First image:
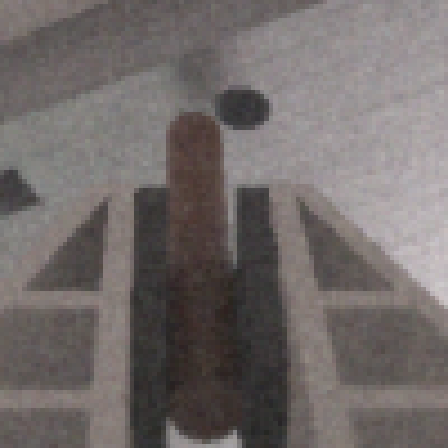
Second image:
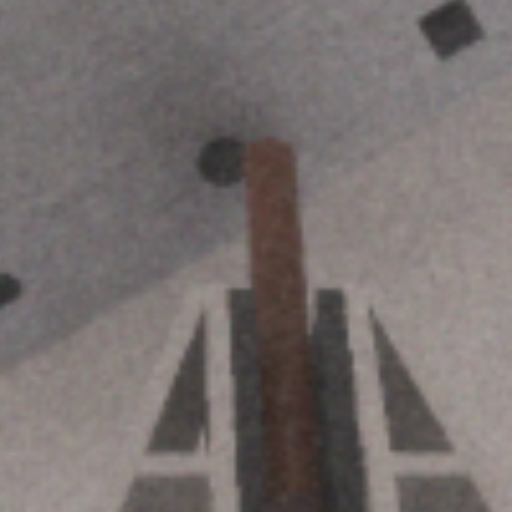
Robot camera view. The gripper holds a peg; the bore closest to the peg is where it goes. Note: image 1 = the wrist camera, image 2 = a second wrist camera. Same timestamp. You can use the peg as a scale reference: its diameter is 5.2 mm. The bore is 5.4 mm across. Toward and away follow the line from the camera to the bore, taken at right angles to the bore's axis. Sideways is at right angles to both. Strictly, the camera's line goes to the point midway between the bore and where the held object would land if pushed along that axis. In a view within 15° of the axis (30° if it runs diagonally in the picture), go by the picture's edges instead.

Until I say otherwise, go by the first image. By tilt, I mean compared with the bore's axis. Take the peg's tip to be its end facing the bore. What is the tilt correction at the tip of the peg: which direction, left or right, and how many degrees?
Right, 5°
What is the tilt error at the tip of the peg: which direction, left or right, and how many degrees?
Left, 5°
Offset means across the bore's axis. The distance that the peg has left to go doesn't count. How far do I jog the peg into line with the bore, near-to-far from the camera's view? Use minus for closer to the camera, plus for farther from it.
-1.7 mm
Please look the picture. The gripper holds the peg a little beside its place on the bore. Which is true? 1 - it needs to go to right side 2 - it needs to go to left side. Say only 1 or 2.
1
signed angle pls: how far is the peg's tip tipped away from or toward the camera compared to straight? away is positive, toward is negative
+19°
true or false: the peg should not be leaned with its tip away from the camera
true
